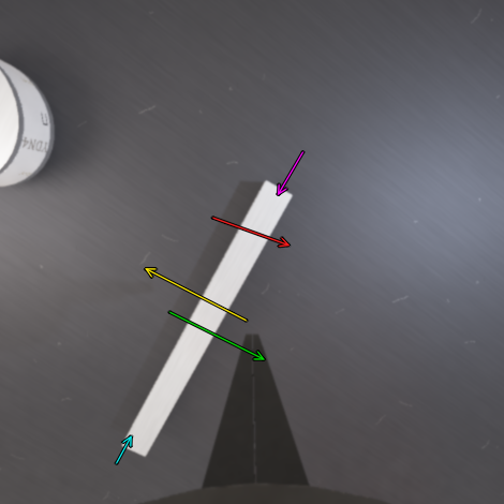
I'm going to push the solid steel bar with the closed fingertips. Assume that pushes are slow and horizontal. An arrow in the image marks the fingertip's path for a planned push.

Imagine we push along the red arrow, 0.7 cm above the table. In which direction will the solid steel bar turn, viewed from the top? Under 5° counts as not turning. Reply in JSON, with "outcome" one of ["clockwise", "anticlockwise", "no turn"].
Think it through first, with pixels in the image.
The push goes from (212, 217) to (288, 245).
In the image, it goes mostly right.
The center of mass is at (203, 323).
The push's line passes above the center of mass.
Pushing right, above the center of mass, turns it clockwise.
Answer: {"outcome": "clockwise"}
